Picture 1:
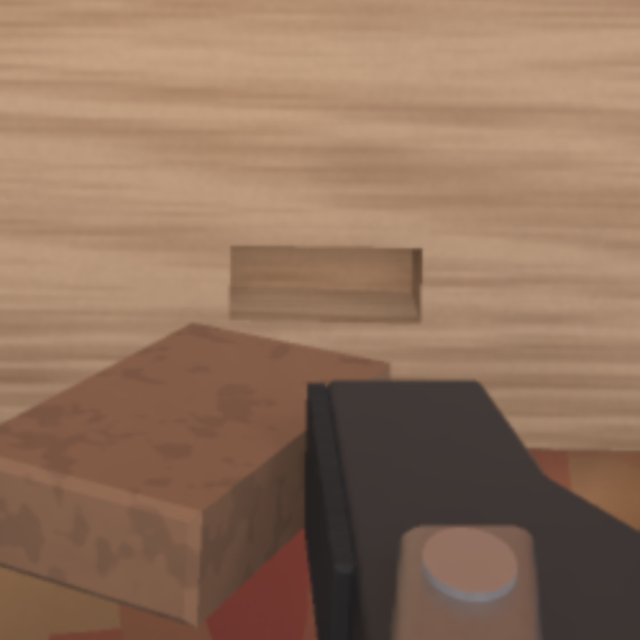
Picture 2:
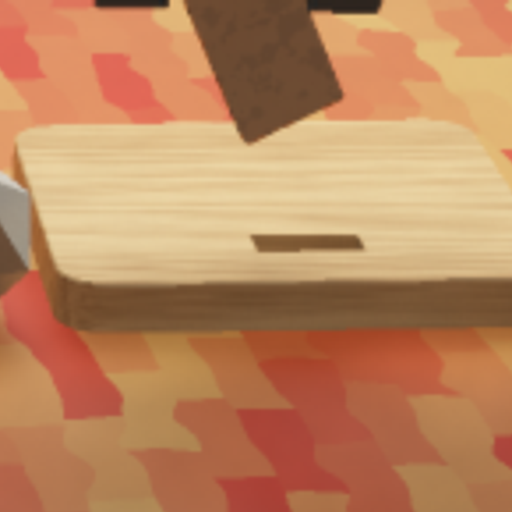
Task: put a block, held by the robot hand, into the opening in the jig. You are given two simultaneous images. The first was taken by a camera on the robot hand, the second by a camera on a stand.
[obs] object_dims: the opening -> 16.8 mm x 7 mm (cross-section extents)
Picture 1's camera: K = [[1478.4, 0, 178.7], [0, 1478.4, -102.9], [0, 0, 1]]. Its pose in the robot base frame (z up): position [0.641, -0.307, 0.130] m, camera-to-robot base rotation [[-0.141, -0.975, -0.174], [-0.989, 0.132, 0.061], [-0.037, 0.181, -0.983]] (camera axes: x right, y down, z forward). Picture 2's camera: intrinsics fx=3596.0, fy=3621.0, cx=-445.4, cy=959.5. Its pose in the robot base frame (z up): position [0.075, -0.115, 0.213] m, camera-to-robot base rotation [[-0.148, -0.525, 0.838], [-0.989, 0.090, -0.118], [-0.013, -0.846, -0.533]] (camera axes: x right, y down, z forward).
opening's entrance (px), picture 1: [325, 284]
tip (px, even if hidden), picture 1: [289, 382]
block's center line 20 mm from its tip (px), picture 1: [162, 470]
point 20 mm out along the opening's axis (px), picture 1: [341, 402]
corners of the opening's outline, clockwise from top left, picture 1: [230, 245], [422, 248], [420, 323], [229, 320]
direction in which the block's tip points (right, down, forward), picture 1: [0.47, 0.01, 0.88]
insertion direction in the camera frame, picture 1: [0.04, -0.18, 0.98]
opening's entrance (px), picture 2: [307, 242]
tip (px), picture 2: [293, 119]
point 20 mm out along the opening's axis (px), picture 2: [320, 117]
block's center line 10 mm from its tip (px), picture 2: [268, 59]
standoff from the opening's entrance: 19.2 mm
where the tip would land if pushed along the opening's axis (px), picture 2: [281, 240]
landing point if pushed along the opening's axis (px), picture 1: [281, 272]
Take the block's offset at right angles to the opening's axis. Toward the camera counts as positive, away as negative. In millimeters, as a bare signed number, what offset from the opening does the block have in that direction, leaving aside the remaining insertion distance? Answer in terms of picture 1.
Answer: 1.5
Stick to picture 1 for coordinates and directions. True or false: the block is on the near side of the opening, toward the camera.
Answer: True
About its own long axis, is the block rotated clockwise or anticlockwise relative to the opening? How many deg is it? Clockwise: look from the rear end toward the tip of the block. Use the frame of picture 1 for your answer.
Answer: 0 deg
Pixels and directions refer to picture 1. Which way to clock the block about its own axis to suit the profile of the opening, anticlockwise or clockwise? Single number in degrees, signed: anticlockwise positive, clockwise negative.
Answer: 0
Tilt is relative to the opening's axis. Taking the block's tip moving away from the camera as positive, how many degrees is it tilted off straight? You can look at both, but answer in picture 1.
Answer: 14°
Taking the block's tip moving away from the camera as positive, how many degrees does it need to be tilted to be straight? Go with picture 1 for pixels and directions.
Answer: -14°
